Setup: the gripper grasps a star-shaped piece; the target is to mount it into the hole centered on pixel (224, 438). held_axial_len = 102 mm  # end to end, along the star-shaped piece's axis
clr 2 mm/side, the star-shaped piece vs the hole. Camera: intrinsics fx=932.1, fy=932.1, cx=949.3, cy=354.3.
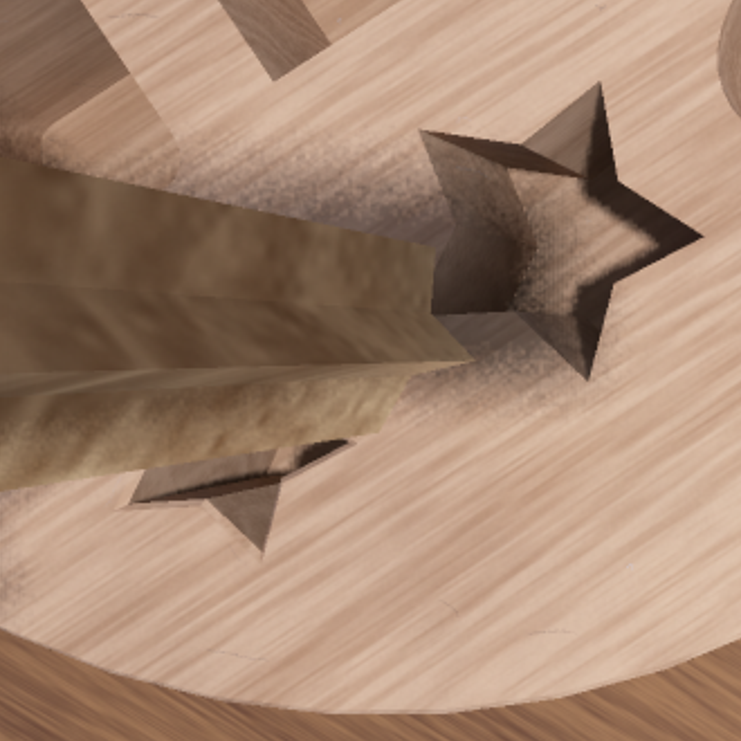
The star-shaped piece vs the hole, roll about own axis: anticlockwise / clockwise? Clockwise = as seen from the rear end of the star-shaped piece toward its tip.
clockwise

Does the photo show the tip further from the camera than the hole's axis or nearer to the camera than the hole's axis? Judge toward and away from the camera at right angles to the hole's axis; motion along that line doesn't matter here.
nearer

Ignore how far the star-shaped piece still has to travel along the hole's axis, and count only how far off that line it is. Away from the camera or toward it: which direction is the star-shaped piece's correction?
Away from the camera.

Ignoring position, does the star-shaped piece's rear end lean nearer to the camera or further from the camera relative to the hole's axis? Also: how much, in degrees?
0 deg

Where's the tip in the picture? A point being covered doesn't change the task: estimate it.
(376, 330)

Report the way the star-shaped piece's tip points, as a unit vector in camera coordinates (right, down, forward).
[-0.03, -0.01, 1.00]

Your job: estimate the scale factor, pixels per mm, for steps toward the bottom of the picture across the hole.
6.1

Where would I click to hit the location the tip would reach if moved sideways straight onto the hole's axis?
(170, 445)

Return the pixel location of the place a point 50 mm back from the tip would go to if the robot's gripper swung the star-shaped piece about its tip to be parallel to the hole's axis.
(82, 322)

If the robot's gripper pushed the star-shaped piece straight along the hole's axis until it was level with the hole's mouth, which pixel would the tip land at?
(415, 332)

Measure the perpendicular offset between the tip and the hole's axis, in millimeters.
35.5 mm
